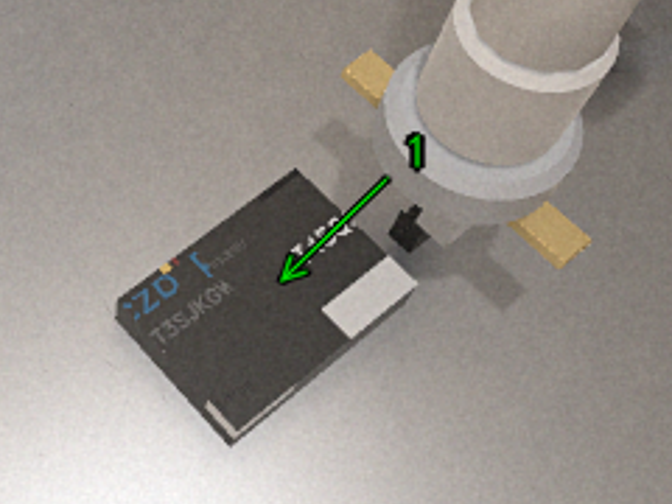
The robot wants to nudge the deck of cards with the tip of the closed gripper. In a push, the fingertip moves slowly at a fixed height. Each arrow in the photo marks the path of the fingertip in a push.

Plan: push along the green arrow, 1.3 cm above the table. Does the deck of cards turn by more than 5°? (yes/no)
no
